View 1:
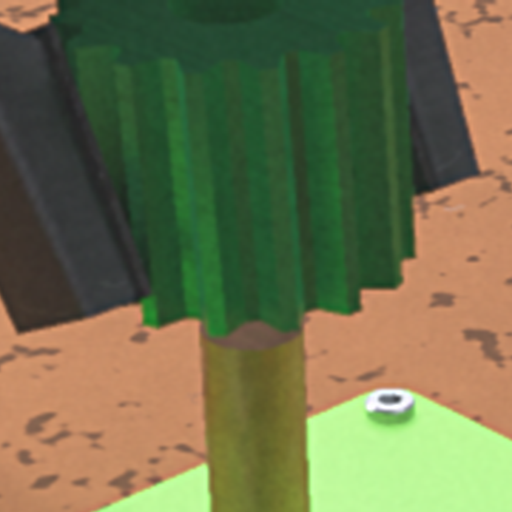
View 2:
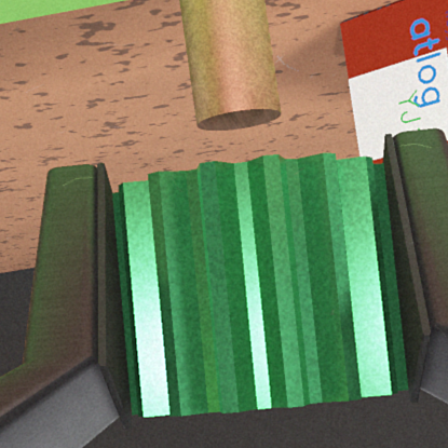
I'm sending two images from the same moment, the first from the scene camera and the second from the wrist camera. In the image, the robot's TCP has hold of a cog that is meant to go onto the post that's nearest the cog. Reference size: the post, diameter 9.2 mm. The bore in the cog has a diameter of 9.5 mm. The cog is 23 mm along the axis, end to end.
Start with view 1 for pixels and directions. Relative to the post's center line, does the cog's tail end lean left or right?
left

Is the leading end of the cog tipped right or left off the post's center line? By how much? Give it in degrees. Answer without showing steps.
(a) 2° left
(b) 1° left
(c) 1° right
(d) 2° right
d

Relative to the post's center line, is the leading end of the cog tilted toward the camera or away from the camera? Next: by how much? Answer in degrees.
1° away
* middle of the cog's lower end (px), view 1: (248, 257)
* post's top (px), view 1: (251, 326)
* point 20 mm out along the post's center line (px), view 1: (241, 113)
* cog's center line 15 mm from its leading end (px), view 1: (234, 97)
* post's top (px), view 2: (239, 120)
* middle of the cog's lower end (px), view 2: (247, 181)
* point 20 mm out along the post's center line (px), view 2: (265, 304)
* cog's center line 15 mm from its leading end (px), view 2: (261, 321)
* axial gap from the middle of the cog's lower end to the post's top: 7 mm
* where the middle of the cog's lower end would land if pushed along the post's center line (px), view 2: (239, 120)
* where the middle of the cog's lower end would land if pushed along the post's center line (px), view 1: (252, 326)

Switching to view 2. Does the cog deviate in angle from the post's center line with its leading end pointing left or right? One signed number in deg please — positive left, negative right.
-2
